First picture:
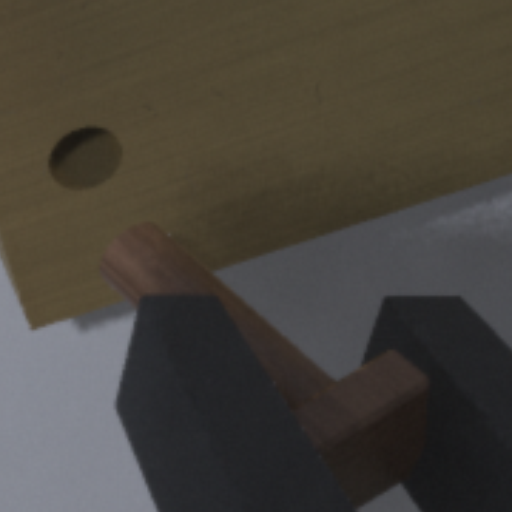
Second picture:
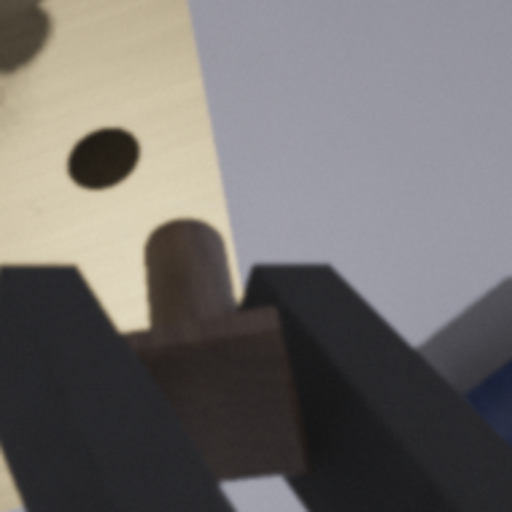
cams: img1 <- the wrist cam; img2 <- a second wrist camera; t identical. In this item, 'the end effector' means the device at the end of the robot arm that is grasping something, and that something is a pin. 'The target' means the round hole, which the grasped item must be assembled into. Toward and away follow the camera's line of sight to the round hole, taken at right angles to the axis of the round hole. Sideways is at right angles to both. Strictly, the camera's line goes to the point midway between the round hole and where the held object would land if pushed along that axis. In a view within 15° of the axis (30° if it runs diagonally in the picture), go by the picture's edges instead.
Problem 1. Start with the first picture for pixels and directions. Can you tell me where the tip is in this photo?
[131, 253]
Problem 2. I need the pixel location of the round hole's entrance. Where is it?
[85, 158]
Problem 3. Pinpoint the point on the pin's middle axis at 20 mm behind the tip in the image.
[275, 385]
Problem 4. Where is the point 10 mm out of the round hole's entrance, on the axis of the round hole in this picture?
[112, 207]
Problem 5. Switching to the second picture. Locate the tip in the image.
[184, 251]
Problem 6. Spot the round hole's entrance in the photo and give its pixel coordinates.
[103, 159]
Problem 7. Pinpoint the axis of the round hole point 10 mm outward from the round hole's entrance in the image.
[141, 207]
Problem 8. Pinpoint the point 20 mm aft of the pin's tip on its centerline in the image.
[197, 352]
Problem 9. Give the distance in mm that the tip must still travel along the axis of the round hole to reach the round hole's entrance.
18.5 mm
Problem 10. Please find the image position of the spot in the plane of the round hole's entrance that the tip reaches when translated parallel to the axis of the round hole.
[109, 158]
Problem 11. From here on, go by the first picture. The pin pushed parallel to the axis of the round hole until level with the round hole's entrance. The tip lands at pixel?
[79, 159]
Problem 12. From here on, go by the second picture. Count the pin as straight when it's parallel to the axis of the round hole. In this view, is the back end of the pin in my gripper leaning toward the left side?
Yes
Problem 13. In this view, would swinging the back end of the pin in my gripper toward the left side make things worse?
Yes
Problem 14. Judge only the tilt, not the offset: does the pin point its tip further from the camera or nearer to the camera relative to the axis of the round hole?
Further
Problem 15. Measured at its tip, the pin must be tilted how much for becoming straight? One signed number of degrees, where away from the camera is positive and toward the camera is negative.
-18°
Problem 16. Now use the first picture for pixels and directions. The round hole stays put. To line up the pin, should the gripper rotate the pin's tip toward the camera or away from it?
Rotate the tip 16° away from the camera.
